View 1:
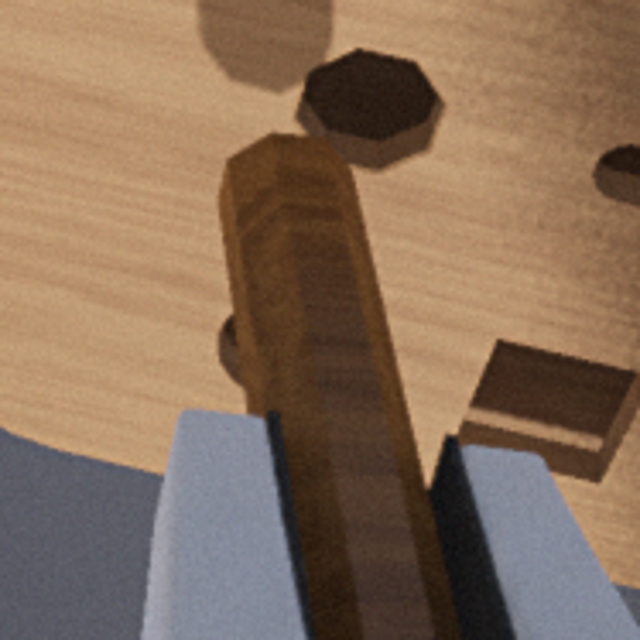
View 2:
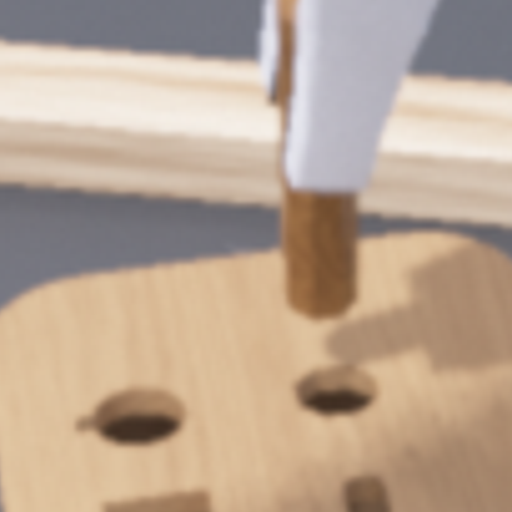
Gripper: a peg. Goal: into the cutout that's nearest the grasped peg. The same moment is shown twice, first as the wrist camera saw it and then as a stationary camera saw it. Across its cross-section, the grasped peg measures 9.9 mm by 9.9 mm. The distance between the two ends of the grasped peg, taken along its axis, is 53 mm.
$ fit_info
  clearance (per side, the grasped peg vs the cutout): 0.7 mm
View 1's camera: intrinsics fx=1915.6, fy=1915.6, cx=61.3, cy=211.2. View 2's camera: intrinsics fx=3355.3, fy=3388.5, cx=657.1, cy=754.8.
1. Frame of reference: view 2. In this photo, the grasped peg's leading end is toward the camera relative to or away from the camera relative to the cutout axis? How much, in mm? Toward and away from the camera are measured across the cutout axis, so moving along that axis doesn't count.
Away, 6.1 mm

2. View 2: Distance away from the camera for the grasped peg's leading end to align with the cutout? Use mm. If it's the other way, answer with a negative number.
-6.1

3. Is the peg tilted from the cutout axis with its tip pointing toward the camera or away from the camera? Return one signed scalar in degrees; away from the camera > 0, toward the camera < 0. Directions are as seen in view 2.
10.7

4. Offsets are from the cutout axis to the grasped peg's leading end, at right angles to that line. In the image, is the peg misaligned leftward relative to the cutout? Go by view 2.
Yes

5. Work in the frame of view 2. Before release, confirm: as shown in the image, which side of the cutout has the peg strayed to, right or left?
Left
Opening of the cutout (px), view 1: (368, 112)
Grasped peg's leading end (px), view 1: (284, 183)
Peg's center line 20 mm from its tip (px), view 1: (317, 361)
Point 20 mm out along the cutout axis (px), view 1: (357, 266)
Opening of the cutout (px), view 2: (336, 389)
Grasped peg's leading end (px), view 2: (321, 294)
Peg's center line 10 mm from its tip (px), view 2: (320, 242)
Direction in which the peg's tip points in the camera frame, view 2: [-0.07, 0.58, 0.81]
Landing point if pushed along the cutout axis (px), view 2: (326, 362)
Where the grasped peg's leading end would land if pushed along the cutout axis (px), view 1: (294, 99)

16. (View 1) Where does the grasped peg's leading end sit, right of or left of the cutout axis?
Left

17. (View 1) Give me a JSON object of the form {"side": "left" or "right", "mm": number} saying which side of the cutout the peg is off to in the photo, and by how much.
{"side": "left", "mm": 6.1}
